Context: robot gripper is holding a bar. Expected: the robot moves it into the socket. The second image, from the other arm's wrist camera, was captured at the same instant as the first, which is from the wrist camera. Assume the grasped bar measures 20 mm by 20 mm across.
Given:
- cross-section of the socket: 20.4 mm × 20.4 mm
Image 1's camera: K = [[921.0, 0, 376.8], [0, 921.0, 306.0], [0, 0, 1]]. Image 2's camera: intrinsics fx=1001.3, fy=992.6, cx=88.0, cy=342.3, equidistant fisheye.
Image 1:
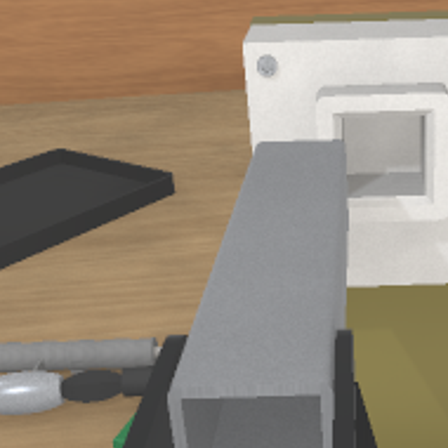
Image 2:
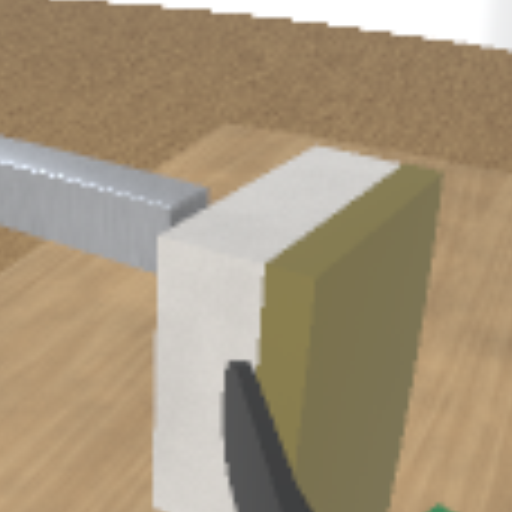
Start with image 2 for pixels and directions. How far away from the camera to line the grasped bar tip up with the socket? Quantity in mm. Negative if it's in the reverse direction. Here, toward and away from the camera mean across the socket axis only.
-16.4
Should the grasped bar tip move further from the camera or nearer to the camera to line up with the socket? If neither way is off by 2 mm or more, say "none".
nearer
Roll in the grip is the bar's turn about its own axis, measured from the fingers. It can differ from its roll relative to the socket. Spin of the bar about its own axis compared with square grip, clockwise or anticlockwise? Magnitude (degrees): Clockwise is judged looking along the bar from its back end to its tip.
0°
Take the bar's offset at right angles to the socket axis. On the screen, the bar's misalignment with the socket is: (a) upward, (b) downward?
(a) upward
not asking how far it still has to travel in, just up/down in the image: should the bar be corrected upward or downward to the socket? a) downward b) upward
a
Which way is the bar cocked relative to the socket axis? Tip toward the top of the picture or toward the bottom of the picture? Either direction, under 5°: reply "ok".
ok
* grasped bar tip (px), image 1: [303, 183]
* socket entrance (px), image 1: [384, 160]
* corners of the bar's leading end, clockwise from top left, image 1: [254, 142], [345, 139], [349, 224], [262, 226]
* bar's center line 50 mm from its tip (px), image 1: [287, 275]
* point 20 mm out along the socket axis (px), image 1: [387, 188]
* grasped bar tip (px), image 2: [188, 231]
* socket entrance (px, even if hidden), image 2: [212, 279]
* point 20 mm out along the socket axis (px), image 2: [142, 259]
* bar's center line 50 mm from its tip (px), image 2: [40, 190]
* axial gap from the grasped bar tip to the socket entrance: 18.6 mm
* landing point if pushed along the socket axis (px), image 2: [250, 248]
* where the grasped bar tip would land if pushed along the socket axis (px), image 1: [306, 157]
